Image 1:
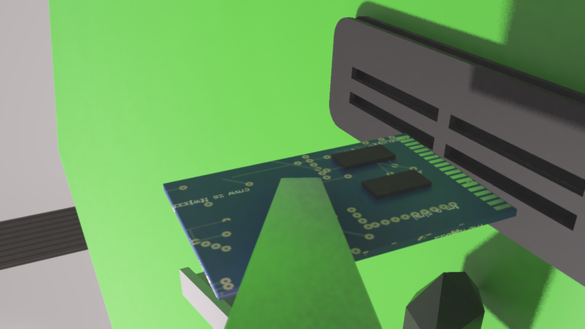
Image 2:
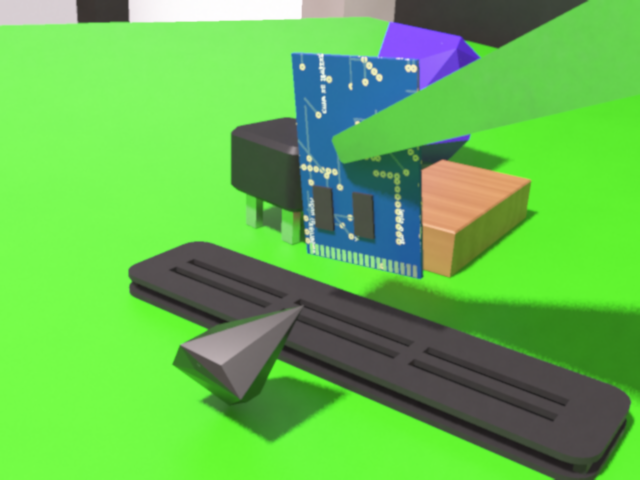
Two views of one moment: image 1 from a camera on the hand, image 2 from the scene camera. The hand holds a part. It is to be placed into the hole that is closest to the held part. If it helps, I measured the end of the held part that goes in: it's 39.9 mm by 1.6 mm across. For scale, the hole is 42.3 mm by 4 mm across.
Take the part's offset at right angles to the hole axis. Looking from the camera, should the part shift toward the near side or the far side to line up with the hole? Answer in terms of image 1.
Far side

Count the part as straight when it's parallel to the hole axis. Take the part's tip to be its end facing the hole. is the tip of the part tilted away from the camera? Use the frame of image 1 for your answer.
no

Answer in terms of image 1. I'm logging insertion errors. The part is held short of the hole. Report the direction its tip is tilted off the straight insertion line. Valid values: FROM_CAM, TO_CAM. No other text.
TO_CAM

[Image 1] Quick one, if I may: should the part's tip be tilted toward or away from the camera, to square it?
Away

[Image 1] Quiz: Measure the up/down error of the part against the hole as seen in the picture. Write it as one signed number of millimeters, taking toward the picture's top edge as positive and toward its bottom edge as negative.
-1 mm

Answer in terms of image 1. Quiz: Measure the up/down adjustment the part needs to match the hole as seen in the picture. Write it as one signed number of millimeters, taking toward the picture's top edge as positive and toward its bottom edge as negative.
+1 mm

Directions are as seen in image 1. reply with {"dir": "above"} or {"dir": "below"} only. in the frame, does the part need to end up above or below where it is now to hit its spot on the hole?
{"dir": "above"}
